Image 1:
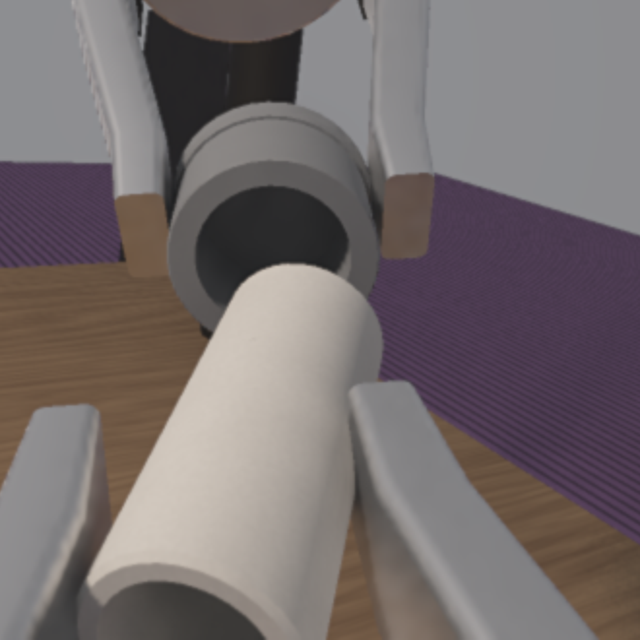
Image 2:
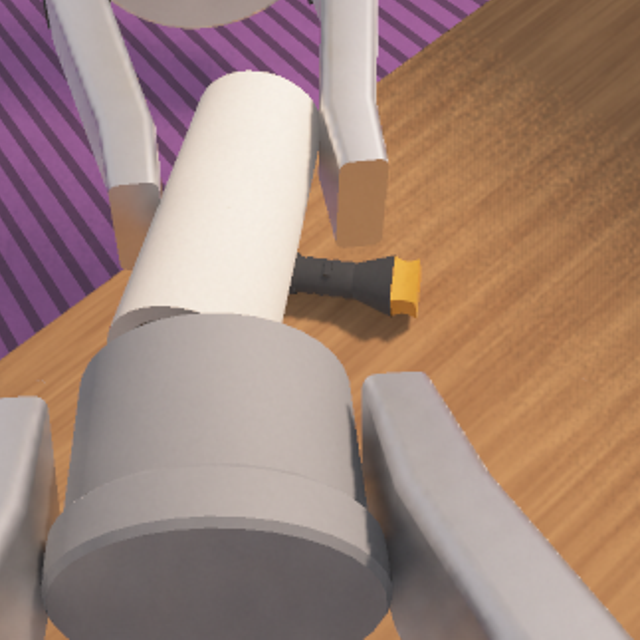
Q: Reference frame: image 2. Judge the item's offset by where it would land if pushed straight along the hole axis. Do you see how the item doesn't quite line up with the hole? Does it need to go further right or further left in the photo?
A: It needs to go further right.
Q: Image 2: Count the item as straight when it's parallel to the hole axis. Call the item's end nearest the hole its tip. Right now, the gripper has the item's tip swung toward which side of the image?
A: Left
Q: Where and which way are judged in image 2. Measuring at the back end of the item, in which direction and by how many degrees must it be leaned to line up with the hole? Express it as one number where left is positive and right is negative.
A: +14°
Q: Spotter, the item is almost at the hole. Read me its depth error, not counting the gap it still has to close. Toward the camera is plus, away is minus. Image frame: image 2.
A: -8.5 mm
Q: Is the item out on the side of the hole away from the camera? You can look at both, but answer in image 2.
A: Yes
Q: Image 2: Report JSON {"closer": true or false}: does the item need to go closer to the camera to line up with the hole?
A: {"closer": true}
